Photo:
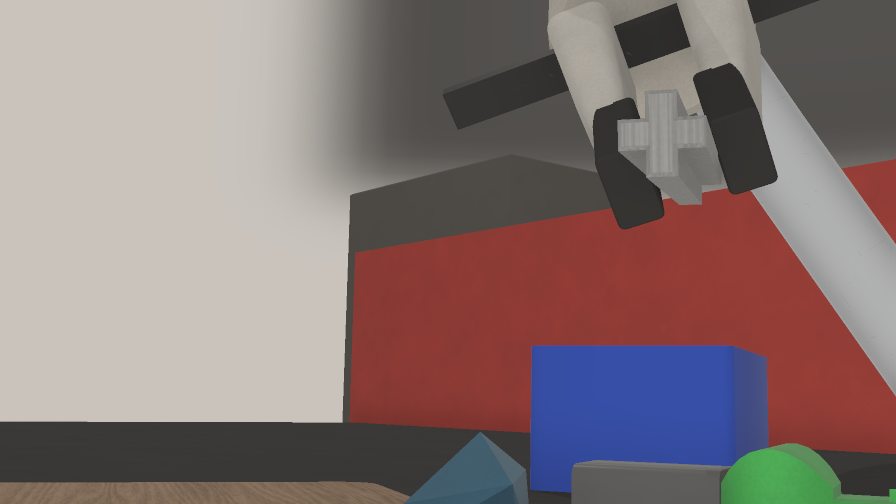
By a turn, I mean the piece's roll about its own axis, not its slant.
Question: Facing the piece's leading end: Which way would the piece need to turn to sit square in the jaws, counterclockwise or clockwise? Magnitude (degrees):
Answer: Counterclockwise, 16.3°
